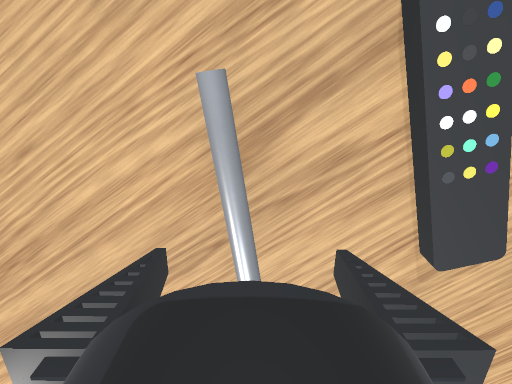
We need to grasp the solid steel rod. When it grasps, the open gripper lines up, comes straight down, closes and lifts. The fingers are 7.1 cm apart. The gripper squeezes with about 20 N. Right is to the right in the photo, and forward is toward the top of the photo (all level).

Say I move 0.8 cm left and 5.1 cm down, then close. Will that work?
No

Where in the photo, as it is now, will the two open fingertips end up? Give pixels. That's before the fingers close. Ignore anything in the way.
(177, 210) and (299, 211)

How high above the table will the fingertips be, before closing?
2.1 cm
